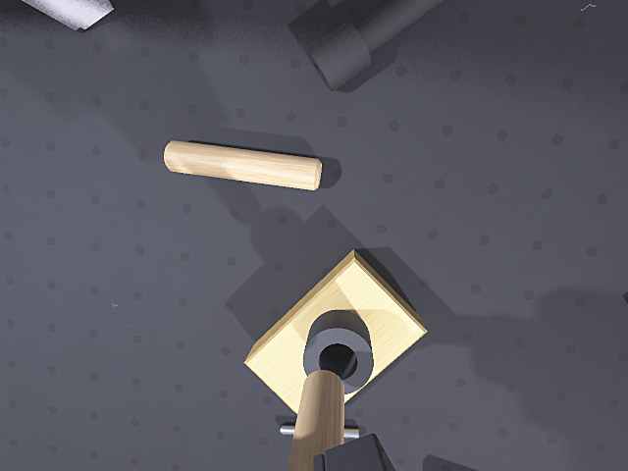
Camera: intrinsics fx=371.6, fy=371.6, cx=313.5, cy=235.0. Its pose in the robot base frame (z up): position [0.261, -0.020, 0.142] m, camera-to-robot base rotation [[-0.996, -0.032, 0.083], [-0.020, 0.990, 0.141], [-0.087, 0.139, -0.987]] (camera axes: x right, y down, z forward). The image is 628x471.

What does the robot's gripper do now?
Tilt the gripped workpiece's back end 3° nearer to the camera, pivoting on its tip. Shift the gripped workpiece 0.3 cm to the right and 0.2 cm nearer to the camera. Then slide it straight in.

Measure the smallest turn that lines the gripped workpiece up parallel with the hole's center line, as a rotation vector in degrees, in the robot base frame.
[3, 0, 0]

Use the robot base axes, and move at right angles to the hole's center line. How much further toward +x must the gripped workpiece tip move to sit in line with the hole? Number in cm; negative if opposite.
-0.4
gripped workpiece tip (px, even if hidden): (324, 385)
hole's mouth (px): (337, 362)
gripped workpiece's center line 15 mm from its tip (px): (320, 422)
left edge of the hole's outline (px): (318, 360)
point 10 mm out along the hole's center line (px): (337, 379)
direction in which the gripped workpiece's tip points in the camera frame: [0.08, -0.19, 0.98]
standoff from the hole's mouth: 1.0 cm
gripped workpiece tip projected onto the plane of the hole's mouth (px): (326, 367)
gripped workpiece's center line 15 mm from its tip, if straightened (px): (320, 419)
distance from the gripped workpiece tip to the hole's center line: 0.4 cm
